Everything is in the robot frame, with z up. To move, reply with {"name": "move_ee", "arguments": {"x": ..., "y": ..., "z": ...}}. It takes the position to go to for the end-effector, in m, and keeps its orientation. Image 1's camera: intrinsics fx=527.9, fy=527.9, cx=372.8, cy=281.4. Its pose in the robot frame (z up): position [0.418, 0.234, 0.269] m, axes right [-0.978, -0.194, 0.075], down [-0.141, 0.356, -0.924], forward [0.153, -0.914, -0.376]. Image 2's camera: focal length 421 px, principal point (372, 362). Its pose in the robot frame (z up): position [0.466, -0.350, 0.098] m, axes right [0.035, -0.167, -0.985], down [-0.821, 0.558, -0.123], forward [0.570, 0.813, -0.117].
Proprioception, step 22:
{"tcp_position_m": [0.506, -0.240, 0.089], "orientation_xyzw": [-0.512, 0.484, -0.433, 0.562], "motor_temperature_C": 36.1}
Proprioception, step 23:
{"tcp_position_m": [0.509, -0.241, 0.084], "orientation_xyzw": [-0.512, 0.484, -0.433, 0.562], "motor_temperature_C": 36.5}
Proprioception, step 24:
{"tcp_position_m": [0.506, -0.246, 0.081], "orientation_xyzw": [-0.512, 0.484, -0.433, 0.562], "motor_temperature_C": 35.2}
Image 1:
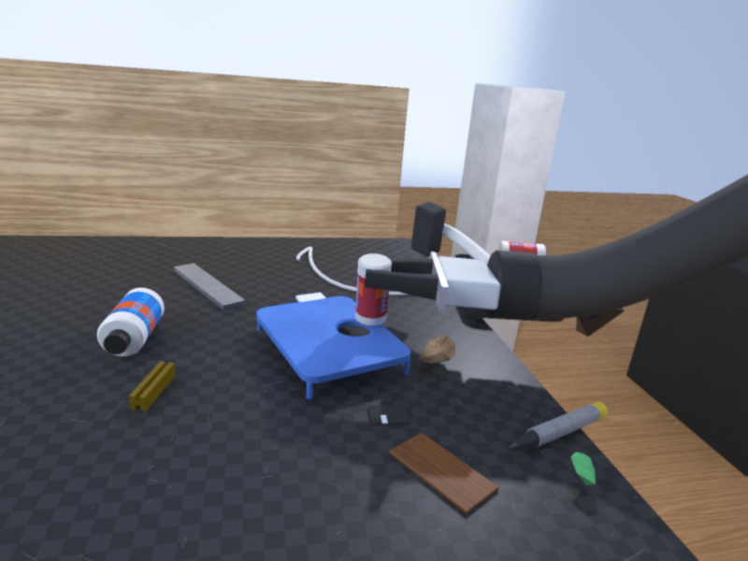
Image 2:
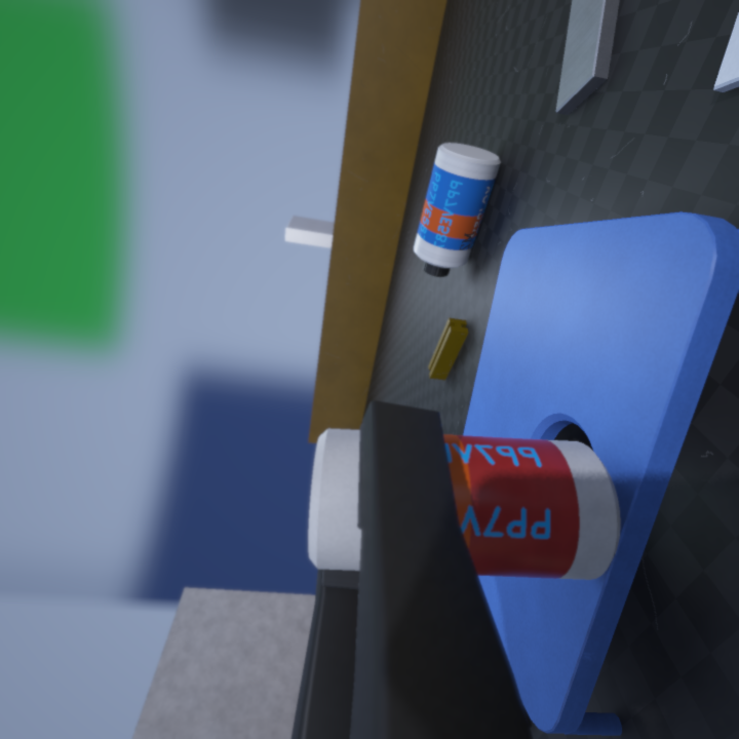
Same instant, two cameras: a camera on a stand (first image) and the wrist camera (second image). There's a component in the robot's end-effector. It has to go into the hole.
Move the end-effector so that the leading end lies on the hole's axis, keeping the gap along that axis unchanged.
{"name": "move_ee", "arguments": {"x": 0.520, "y": -0.229, "z": 0.081}}
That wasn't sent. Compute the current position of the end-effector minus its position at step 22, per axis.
[0.000, -0.006, -0.008]
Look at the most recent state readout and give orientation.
[-0.512, 0.484, -0.433, 0.562]
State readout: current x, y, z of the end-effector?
[0.506, -0.246, 0.081]
